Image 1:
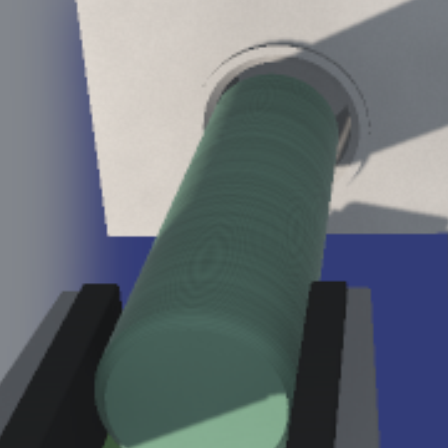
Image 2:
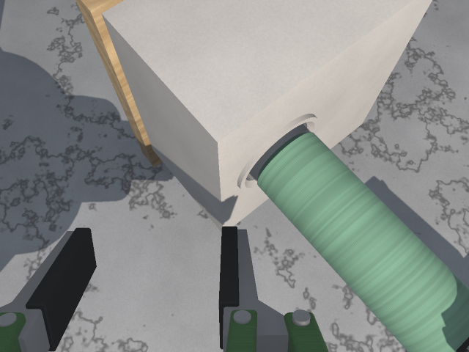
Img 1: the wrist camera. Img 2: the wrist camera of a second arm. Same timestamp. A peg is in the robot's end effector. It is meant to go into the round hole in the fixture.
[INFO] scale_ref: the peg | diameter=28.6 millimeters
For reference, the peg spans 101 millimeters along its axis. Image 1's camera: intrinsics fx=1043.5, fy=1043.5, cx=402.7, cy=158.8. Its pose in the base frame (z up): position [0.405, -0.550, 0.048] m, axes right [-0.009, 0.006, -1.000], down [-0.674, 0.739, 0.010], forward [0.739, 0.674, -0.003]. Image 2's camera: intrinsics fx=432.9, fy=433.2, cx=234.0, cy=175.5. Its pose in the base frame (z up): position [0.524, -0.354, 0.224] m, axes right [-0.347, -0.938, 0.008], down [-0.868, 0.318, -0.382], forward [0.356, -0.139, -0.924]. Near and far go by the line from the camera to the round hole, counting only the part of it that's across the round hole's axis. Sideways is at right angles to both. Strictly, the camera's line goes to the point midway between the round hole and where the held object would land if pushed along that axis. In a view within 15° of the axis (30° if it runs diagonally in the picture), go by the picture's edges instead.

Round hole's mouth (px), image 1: (281, 129)
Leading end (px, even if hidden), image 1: (275, 131)
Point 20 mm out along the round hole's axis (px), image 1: (271, 165)
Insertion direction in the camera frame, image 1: [-0.01, -0.39, 0.92]
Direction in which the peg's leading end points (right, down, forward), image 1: [-0.01, -0.39, 0.92]
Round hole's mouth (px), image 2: (280, 155)
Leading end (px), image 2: (282, 156)
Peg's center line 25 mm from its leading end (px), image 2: (328, 204)
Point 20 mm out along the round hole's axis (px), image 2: (316, 194)
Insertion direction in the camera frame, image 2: [-0.64, -0.72, 0.29]
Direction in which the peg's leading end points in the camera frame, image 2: [-0.64, -0.72, 0.29]
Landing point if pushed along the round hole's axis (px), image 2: (280, 154)
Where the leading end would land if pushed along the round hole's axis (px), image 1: (275, 129)

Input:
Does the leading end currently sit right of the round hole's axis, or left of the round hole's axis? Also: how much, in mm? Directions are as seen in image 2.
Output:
0.5 mm right

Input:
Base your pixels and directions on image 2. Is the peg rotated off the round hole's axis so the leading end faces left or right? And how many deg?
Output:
0°

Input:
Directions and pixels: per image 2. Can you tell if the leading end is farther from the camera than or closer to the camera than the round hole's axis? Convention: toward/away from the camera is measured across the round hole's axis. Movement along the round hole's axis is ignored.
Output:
Closer

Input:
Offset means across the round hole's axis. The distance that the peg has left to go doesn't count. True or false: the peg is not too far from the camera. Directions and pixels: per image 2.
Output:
True
